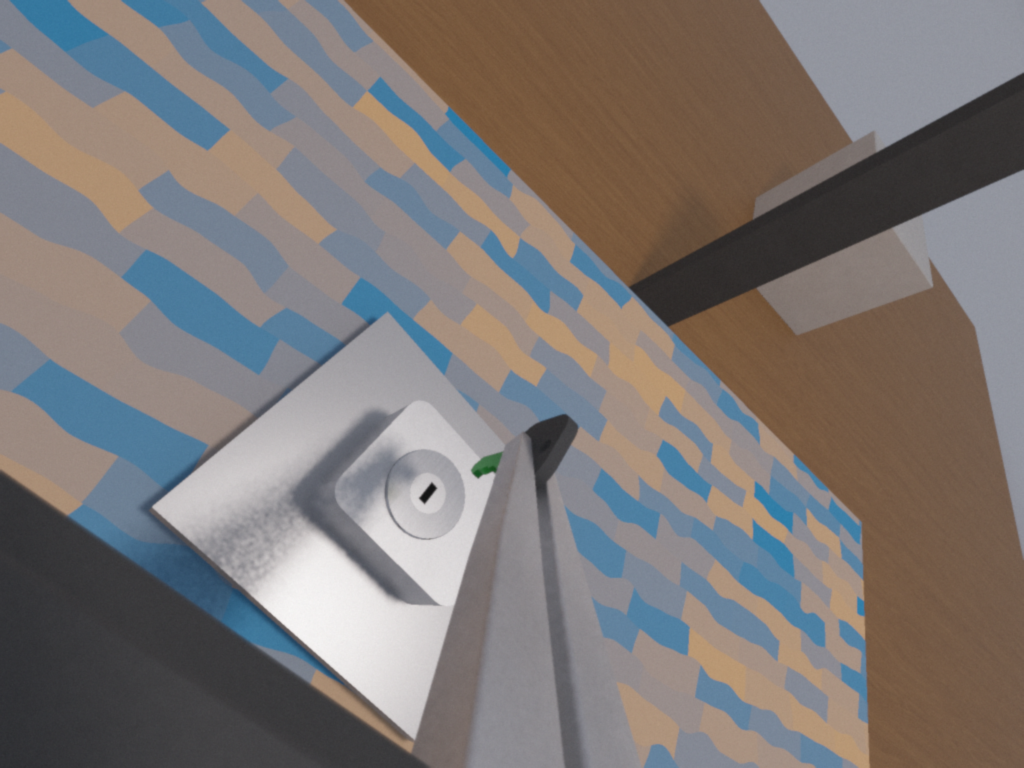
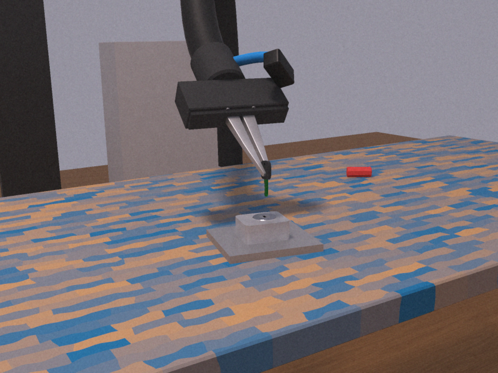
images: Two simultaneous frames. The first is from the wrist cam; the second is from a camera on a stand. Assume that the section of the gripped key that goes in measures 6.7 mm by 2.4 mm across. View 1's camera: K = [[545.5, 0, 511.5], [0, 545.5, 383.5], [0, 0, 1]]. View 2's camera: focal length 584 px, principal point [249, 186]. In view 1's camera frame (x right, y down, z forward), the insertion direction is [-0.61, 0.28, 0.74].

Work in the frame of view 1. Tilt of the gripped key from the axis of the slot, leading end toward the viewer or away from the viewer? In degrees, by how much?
Away, 7°
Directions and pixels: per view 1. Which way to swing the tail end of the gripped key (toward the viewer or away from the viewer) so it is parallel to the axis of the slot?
Away
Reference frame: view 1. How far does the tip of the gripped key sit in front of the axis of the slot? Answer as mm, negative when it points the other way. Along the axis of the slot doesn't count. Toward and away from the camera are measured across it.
-2.2
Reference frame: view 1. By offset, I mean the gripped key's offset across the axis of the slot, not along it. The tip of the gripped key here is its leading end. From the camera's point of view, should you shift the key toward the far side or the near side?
The near side
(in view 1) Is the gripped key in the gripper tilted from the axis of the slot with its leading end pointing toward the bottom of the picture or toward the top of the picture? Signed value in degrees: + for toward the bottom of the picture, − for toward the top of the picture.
-1
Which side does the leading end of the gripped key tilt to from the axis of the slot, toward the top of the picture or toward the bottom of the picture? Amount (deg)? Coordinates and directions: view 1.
Up, 1°
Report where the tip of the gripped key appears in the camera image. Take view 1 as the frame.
[475, 469]
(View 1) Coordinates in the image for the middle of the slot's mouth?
[428, 493]
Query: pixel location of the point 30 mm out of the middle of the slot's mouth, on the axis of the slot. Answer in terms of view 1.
[481, 478]
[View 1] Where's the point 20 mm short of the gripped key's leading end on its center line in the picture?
[511, 460]
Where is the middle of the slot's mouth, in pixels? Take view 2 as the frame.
[264, 216]
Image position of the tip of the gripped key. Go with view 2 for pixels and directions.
[266, 196]
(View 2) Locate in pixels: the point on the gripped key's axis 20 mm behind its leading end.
[265, 179]
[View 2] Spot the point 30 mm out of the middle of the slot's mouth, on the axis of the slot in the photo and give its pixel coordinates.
[264, 191]
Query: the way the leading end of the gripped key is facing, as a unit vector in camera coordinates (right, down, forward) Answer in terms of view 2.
[0.01, 0.99, 0.12]
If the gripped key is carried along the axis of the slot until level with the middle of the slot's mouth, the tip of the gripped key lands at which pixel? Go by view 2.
[266, 217]
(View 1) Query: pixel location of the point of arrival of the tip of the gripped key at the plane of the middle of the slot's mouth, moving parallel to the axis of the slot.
[431, 482]
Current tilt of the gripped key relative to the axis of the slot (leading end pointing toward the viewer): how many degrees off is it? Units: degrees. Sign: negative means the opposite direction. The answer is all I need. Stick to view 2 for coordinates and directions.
7
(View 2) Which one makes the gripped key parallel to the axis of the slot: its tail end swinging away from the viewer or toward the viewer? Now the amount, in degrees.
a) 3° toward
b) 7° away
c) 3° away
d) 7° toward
d
